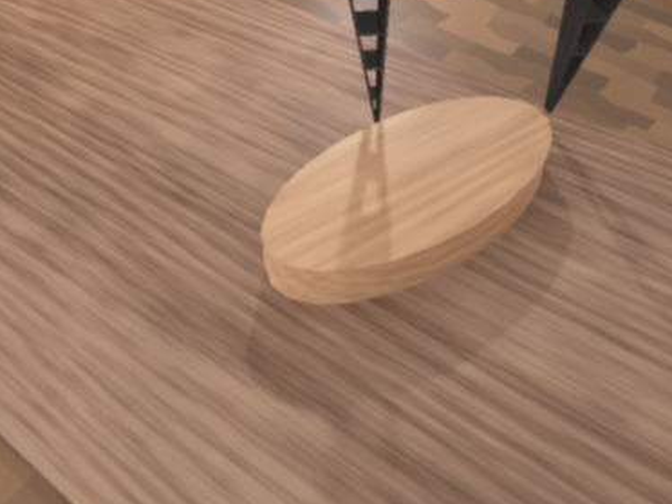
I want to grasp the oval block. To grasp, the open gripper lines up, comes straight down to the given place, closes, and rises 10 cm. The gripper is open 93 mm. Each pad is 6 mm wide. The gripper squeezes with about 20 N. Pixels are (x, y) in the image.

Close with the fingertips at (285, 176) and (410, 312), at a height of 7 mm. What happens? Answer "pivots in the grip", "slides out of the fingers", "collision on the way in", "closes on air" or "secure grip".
secure grip
